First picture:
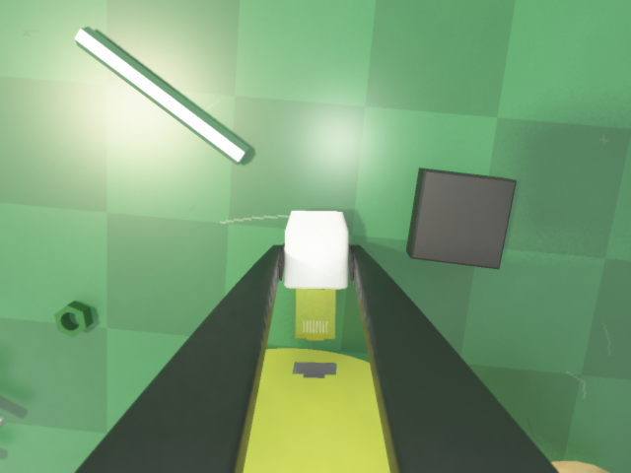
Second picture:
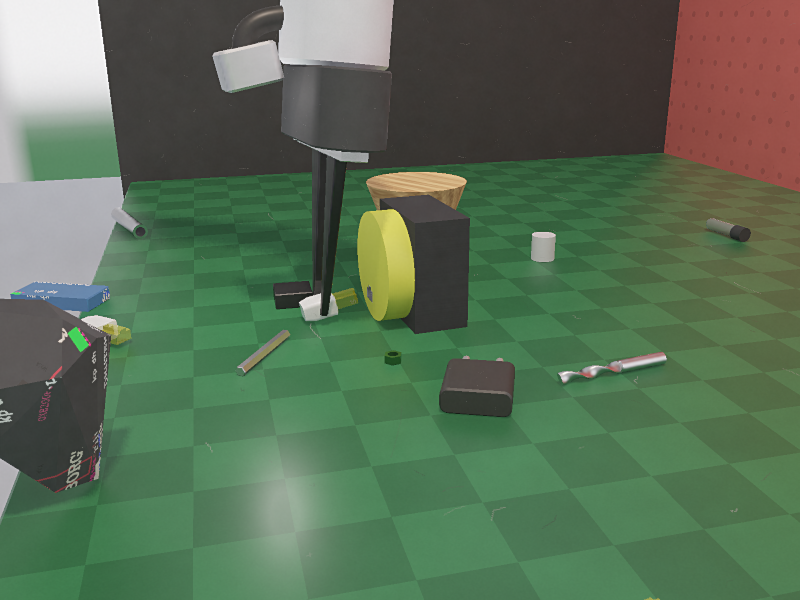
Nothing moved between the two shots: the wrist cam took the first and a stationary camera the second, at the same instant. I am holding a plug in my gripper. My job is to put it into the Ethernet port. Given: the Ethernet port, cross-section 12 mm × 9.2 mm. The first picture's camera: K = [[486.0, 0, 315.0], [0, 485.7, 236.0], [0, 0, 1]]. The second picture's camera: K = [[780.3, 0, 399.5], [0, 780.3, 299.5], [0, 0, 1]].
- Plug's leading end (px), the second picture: [355, 296]
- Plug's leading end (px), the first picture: [315, 336]
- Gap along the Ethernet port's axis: 10.2 mm
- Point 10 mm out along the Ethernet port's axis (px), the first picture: [315, 337]
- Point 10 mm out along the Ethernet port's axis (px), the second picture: [355, 296]
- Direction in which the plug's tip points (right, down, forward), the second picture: [0.93, -0.28, 0.23]
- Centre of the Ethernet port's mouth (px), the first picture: [314, 368]
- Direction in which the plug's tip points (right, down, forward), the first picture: [-0.02, 1.00, 0.02]
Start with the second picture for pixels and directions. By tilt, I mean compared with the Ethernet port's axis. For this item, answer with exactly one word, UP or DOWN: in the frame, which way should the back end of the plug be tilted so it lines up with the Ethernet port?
UP
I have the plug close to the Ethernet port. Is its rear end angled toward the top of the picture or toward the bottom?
Bottom
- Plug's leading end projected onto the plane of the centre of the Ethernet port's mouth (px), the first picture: [314, 368]
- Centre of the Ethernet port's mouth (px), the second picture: [369, 294]
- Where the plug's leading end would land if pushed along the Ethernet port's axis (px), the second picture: [369, 294]
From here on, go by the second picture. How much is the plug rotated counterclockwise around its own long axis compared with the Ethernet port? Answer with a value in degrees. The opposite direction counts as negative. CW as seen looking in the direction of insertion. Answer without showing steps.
3
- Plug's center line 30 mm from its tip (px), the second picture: [312, 308]
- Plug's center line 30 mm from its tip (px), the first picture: [316, 235]
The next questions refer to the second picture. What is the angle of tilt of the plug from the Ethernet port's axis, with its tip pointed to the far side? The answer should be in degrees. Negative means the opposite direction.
-4
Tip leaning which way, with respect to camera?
Toward the camera.
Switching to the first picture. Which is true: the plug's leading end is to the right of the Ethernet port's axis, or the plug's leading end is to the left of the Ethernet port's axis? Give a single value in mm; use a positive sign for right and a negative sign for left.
0.0
